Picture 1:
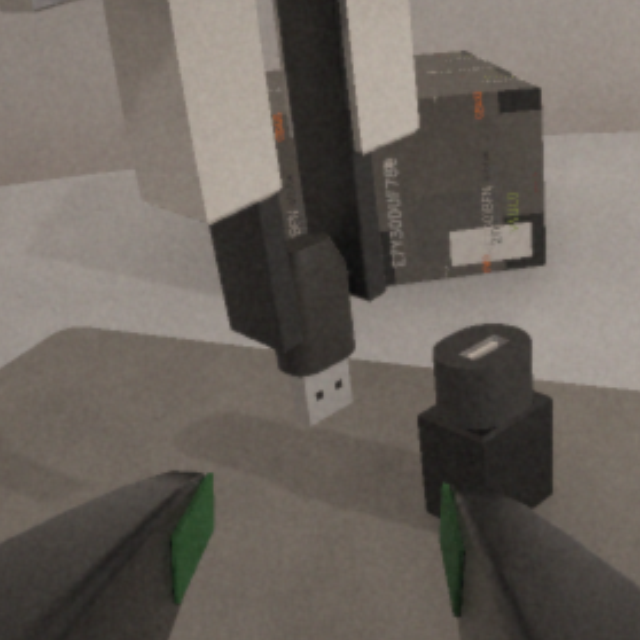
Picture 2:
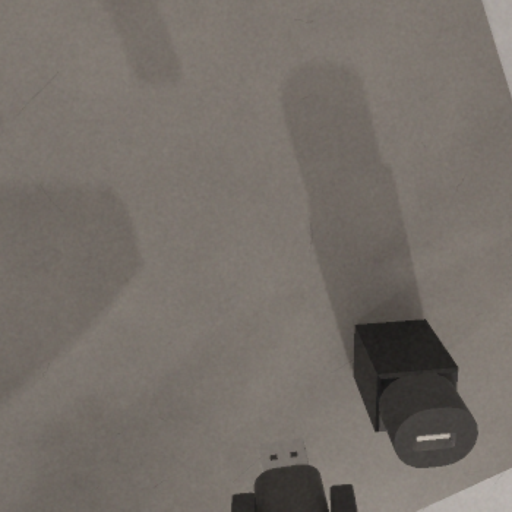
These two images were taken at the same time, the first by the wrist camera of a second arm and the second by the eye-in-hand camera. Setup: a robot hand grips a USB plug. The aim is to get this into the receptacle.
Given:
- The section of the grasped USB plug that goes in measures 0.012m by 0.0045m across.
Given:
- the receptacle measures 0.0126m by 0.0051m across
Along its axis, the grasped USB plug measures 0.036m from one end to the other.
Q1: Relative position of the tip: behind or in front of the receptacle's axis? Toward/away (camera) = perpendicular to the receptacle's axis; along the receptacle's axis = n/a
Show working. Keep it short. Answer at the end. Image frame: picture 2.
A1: Picture 2: tip at [281, 447], receptacle at [434, 442]
Picture 1: tip at [325, 411], receptacle at [484, 347]
Let g be the gap along the axis, d the offset away from picture 2's camera, and s the offset to the right in picture 2
s ≈ -40.4 mm
In picture 2 it looks -15.3 mm out along the axis: 0.71 g + 0.69 d + 0.1 s = -15.3
In picture 1 it looks -11.4 mm out along the axis: 0.9 g - 0.19 d + 0.4 s = -11.4
Solving: g = 1.5 mm, d = -17.9 mm
Answer: in front
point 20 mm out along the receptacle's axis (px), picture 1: [480, 266]
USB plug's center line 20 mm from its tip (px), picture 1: [312, 321]
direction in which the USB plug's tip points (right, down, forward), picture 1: [0.05, 0.90, 0.43]
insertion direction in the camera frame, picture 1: [0.05, 0.90, 0.43]
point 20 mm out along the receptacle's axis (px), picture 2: [463, 499]
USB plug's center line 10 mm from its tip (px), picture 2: [286, 475]
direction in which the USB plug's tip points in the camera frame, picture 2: [-0.12, -0.26, 0.96]
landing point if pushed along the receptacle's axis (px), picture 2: [281, 442]
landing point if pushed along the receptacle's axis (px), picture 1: [326, 418]

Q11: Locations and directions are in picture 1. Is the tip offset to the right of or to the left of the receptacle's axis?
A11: left
